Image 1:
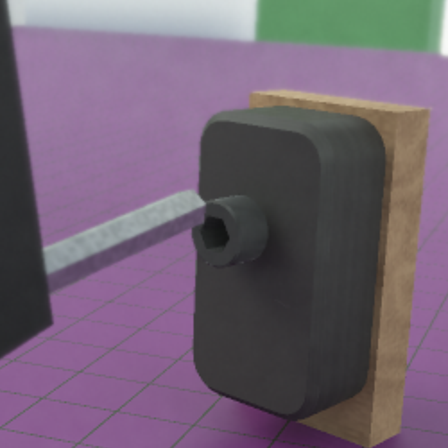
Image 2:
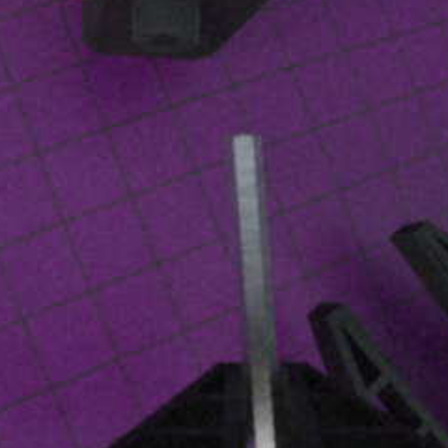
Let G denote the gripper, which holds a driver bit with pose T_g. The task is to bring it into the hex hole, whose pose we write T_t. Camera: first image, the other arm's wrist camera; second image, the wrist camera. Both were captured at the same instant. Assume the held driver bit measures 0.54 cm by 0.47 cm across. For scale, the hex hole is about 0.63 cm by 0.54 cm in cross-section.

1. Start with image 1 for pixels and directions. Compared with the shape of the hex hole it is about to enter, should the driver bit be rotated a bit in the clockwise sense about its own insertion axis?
Yes
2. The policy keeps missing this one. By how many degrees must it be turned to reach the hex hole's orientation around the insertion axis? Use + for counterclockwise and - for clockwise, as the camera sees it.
-18.4°
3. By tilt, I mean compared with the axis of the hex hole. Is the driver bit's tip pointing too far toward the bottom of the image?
No
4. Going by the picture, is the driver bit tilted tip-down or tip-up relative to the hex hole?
tip-up
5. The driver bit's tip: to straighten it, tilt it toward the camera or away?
Toward, by 4.2°.
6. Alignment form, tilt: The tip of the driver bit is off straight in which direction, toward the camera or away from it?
The tip is off straight by 4.2° away from the camera.
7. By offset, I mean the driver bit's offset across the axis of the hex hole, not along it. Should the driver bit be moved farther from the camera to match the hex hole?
Yes
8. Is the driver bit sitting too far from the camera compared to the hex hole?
No
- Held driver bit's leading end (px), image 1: [192, 207]
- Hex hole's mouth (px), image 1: [214, 234]
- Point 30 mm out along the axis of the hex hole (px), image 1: [63, 267]
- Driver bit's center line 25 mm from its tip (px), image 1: [64, 262]
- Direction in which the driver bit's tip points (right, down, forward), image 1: [0.56, -0.32, 0.77]
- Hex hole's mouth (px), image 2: [165, 42]
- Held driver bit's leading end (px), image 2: [242, 134]
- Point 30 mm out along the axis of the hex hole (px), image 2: [162, 232]
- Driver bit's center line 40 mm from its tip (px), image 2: [261, 397]
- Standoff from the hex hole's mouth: 15.9 mm
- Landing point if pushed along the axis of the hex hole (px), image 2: [242, 32]
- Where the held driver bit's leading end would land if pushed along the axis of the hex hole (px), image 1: [267, 193]
